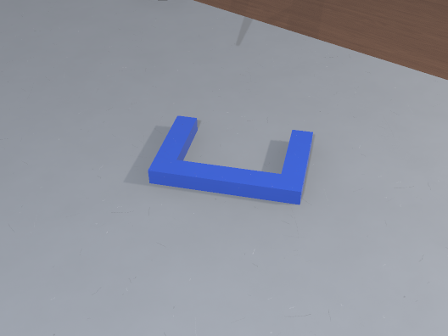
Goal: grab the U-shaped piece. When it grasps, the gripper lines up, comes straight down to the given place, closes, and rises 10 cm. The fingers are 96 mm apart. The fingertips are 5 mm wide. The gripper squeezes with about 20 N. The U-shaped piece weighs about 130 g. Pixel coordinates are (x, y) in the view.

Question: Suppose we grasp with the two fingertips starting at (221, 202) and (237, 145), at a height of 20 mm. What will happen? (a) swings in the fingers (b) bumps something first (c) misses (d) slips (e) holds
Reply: c
